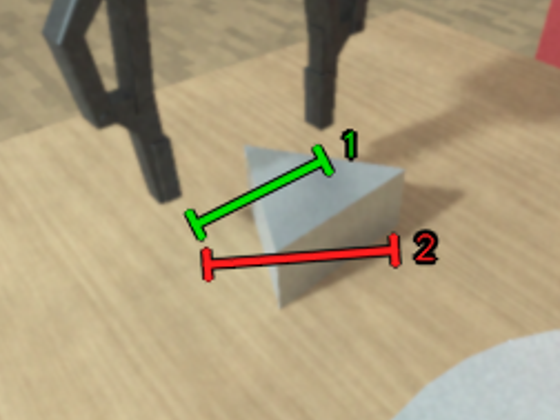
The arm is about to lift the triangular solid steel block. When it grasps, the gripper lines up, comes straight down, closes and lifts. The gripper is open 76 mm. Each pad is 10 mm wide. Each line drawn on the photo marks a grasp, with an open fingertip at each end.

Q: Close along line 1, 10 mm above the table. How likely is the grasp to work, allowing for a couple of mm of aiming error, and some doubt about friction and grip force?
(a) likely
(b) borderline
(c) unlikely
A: c
